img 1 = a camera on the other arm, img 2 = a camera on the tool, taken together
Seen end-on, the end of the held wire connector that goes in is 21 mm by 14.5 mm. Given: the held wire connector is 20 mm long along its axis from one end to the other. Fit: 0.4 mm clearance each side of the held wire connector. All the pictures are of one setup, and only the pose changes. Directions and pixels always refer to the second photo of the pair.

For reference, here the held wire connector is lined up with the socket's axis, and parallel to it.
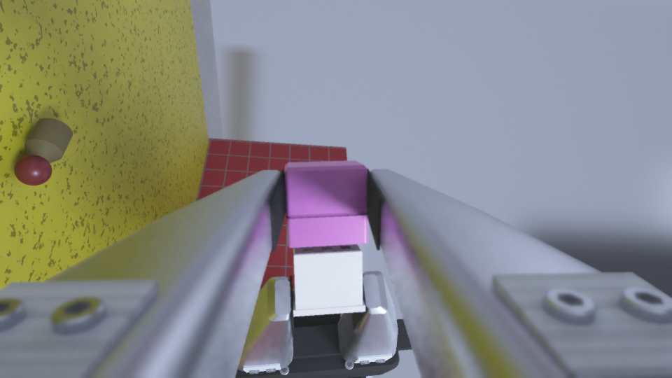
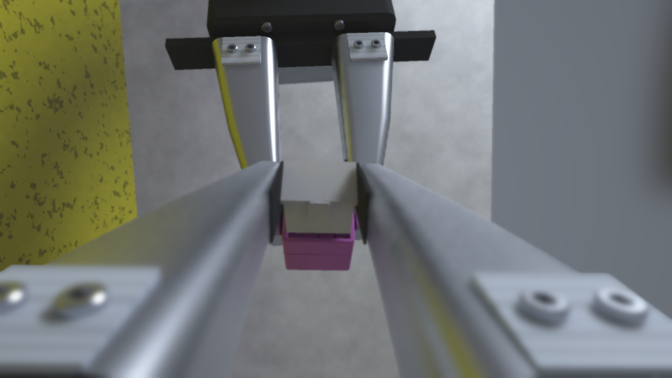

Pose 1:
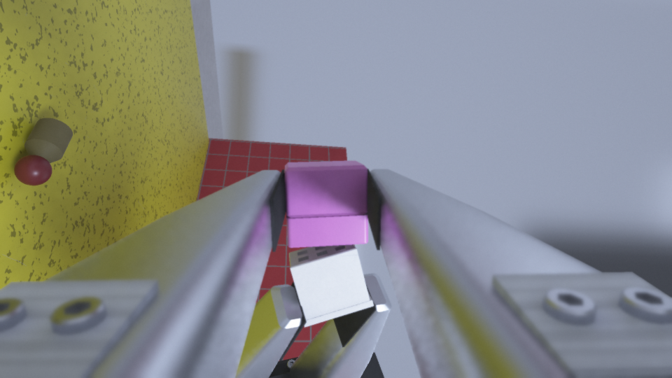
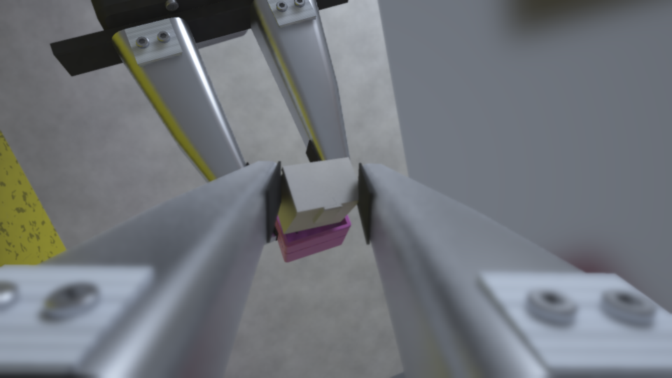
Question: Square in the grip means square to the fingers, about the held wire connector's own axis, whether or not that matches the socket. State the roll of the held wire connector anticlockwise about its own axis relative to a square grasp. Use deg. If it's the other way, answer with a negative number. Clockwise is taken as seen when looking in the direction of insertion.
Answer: 20
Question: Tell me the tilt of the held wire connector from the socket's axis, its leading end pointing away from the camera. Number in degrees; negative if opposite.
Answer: -6
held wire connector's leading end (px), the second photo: [306, 208]
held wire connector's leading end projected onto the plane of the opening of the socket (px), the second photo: [305, 212]

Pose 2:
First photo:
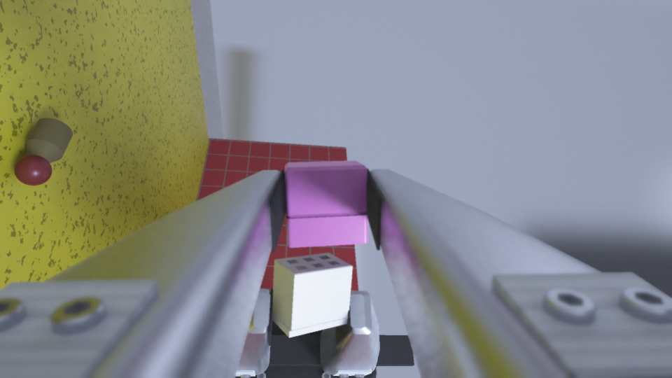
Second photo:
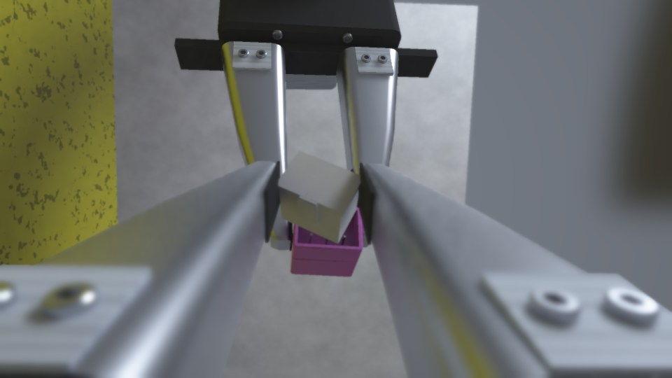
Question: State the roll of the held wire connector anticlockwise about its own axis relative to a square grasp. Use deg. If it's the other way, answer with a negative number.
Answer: -26
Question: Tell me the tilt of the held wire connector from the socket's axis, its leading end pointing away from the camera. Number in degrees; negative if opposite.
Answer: 1
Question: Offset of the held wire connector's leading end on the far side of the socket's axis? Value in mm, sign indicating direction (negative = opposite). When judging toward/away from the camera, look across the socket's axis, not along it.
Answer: -1.3
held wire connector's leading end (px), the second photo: [319, 214]
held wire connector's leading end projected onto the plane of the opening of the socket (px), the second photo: [317, 226]

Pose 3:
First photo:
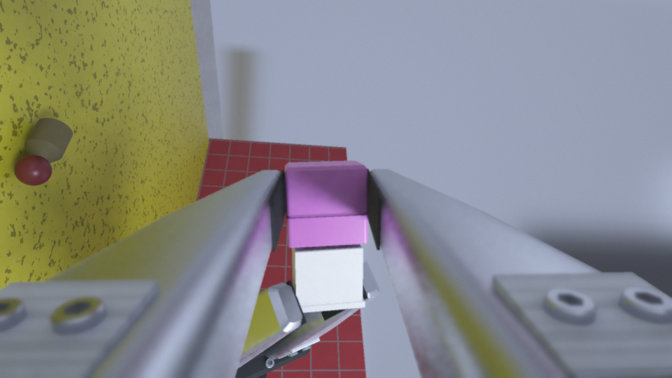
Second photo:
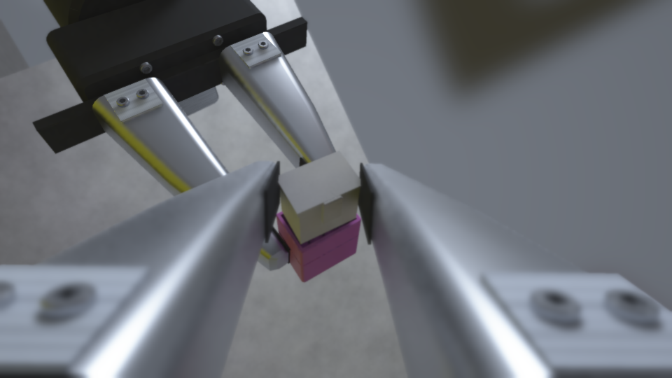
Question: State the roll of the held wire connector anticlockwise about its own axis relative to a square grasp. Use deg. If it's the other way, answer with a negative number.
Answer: 29
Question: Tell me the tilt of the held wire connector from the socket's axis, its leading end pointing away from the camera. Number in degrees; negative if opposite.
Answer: 2
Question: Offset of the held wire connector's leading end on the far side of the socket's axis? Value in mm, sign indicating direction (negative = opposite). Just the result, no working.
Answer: 0.0
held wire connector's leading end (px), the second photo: [318, 214]
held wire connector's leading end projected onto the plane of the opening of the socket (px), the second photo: [318, 217]
